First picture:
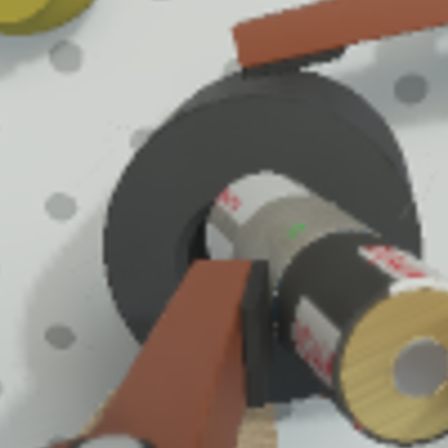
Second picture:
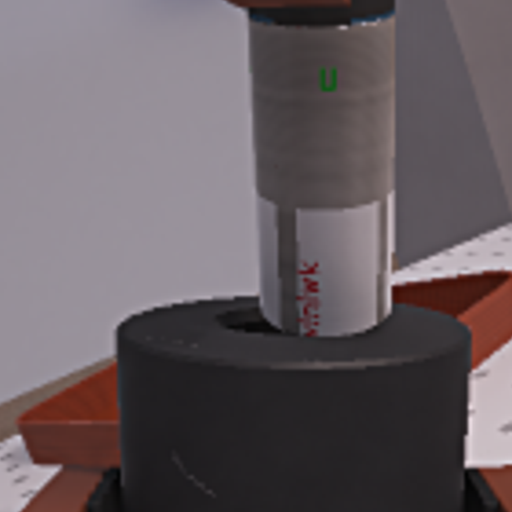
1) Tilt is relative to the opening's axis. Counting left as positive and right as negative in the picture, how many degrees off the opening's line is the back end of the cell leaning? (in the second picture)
2°
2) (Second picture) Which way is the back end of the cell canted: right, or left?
It's canted left.
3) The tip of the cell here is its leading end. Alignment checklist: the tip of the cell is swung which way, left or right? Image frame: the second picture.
right
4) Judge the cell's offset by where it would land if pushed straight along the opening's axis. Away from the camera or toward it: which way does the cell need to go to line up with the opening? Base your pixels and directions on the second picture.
away
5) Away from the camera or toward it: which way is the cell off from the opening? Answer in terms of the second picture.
toward
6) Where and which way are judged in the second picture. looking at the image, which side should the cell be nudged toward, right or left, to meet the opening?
left
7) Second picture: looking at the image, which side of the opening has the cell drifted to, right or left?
right
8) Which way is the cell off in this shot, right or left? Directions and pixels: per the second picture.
It's off to the right.
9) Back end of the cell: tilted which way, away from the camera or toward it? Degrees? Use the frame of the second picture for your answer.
Toward the camera, 18°
